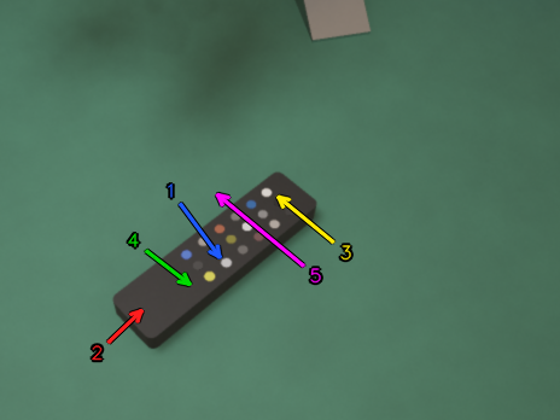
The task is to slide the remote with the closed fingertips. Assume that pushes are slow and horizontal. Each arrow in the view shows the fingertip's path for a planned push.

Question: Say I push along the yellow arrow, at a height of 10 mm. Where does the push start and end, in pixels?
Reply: From (332, 241) to (278, 197)

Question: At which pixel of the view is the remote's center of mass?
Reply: (218, 255)

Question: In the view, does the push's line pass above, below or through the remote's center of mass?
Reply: Above it

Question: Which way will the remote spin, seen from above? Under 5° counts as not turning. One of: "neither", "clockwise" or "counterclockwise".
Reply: counterclockwise
